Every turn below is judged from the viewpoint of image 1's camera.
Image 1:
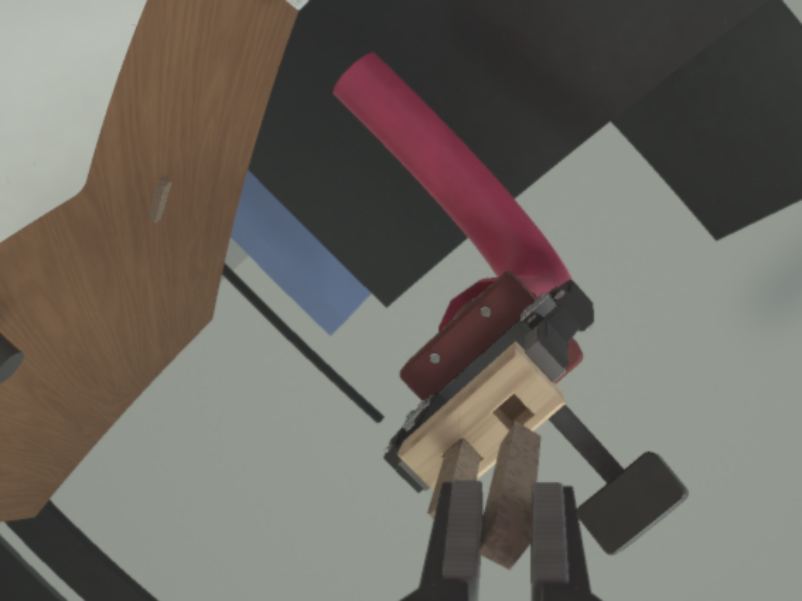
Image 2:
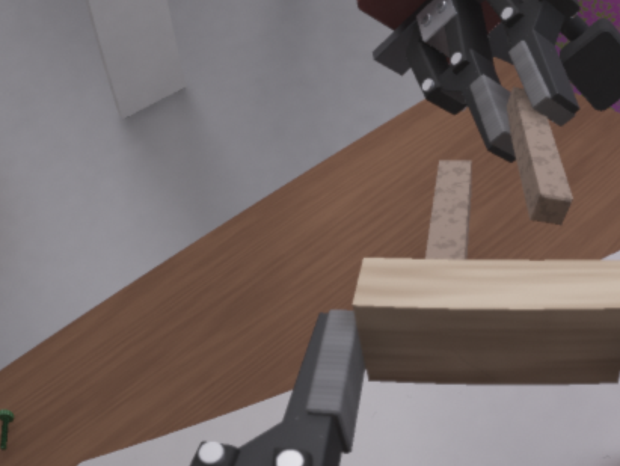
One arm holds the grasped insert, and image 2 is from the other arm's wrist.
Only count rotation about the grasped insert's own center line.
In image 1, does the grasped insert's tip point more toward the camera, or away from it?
Away
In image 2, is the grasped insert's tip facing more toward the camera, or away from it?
Toward
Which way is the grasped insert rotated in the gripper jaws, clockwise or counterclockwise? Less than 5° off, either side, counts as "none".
Clockwise
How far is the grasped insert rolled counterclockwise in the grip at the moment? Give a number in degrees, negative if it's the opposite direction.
-29.5
